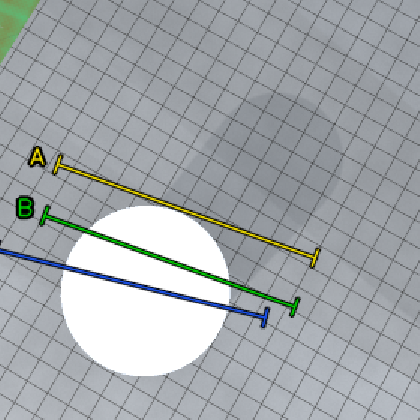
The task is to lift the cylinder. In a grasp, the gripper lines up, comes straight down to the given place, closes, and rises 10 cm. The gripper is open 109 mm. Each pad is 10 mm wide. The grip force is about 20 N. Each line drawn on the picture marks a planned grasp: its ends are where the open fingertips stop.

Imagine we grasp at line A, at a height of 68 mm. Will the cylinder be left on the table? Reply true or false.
true
